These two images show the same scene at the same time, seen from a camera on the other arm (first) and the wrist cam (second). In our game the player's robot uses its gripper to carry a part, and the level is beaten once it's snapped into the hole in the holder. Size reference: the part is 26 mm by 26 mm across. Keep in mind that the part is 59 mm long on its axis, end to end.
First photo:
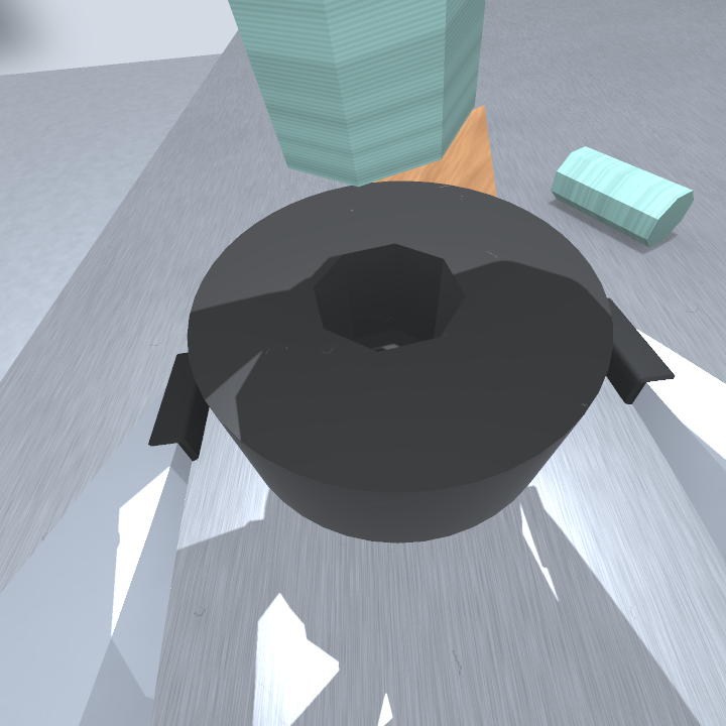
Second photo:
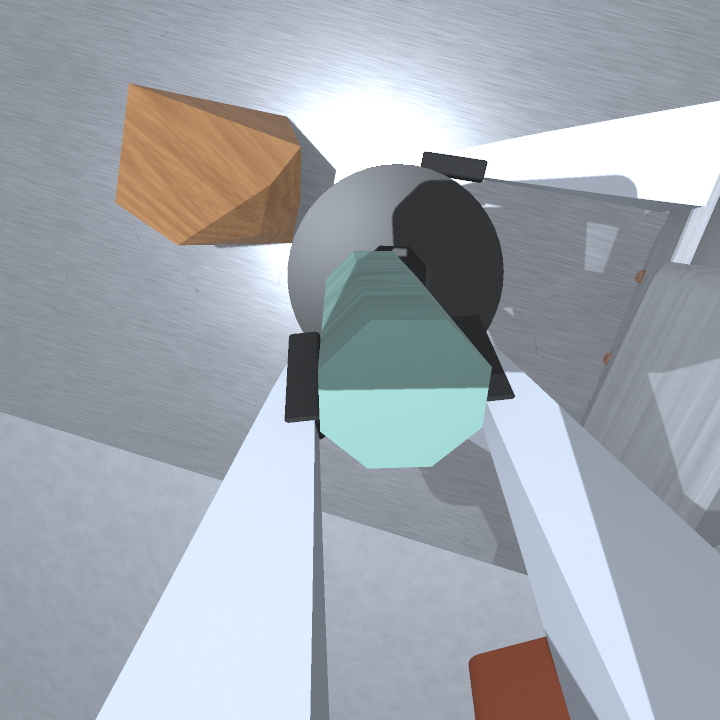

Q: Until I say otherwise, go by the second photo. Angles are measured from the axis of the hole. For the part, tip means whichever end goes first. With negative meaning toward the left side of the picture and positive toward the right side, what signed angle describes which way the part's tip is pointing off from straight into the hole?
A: -8°
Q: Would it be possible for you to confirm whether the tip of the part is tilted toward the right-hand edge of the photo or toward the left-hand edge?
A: It is tilted toward the left-hand edge.
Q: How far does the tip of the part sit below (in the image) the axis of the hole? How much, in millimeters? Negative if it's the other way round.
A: 0.3
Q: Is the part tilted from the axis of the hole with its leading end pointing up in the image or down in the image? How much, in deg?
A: Up, 7 deg
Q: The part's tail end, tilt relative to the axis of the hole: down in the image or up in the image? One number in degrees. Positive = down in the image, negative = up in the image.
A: 7
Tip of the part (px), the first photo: (369, 114)
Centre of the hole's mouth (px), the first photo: (387, 291)
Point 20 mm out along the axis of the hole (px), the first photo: (385, 191)
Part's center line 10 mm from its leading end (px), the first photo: (358, 29)
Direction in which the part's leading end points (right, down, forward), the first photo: [0.14, 0.44, 0.89]
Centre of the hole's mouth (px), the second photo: (393, 284)
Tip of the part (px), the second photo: (372, 297)
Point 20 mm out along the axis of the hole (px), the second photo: (392, 292)
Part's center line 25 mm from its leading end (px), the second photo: (381, 326)
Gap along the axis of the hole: 28.4 mm
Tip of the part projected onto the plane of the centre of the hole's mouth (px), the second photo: (376, 285)
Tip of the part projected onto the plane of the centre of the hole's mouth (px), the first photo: (376, 272)
